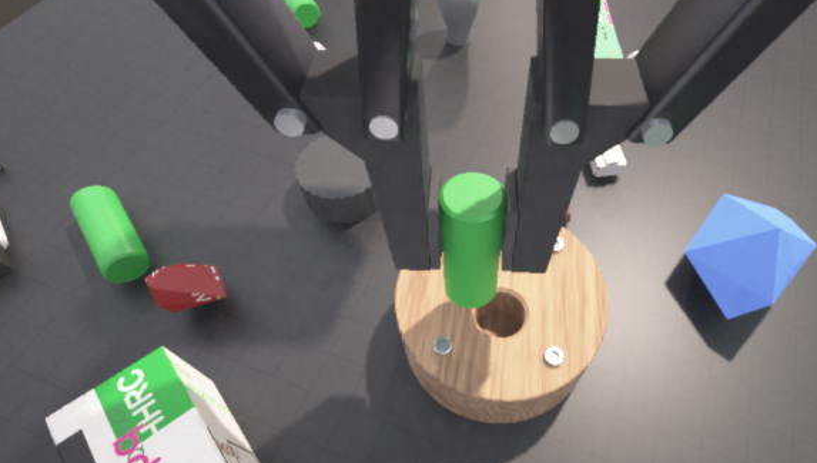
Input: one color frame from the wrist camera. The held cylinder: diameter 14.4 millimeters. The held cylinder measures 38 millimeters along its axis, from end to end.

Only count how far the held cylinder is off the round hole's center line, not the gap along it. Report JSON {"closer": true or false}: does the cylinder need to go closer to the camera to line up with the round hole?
{"closer": true}

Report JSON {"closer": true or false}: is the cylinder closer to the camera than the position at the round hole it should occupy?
{"closer": false}

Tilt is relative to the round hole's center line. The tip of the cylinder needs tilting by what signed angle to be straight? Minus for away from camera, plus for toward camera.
-4°

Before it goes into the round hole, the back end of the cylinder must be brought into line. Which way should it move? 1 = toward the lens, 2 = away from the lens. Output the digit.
1

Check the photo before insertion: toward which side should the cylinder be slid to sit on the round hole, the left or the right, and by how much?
The right, 9.1 mm
